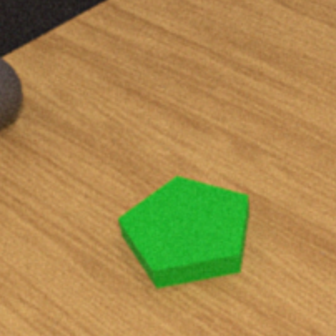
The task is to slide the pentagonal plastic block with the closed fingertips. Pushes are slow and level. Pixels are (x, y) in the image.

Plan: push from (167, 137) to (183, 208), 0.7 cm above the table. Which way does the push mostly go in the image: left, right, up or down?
down

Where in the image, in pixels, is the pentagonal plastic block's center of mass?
(188, 230)

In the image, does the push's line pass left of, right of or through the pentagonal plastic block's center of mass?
Through it

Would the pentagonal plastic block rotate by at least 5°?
No.
